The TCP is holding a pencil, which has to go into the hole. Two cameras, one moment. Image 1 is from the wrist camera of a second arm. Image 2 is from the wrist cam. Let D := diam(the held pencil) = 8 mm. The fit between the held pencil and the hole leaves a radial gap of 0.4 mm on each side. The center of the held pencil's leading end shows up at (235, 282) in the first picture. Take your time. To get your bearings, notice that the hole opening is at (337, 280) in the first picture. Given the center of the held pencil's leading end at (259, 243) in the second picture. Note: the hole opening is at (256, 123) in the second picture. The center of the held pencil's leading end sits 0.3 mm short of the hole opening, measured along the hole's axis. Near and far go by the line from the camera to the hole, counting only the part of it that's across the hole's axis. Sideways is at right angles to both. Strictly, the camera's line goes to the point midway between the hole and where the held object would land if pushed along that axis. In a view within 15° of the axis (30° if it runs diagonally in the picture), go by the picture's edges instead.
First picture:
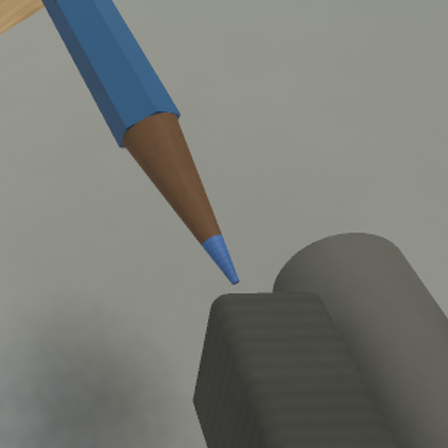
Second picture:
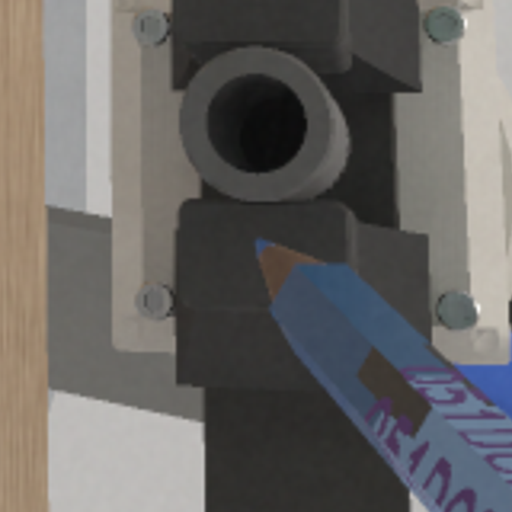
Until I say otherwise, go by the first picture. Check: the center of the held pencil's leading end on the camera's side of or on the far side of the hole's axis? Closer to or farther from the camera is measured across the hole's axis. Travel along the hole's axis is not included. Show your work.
Leading end at (235, 282), hole at (337, 280)
Gap along the axis ≈ 0.3 mm
Pushed straight in, it lands at (236, 284)
Its miss has a component of 34.4 px towards the camera
Scale that way ≈ 6.8 px/mm
Offset = 34.4 / 6.8 = 5.1 mm
So: Camera's side

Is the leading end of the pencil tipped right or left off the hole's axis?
Right

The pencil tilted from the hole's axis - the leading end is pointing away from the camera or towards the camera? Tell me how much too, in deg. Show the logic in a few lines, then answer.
Leading end at (235, 282)
30 mm back along its center line: (106, 54)
If it were straight, that would be at (151, 100)
The difference has a component of 73.2 px towards the camera
At about 6.32 px/mm, that's 73.2 / 6.32 = 11.6 mm
Its rear end leans asin(11.6 / 30) = 23° that way, so its leading end points away from the camera
So: 23 degrees away
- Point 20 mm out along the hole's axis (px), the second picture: (237, 112)
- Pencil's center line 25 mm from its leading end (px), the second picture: (344, 333)
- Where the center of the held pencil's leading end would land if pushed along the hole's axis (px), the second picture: (259, 243)

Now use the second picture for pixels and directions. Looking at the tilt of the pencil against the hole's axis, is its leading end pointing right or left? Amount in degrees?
18 degrees left
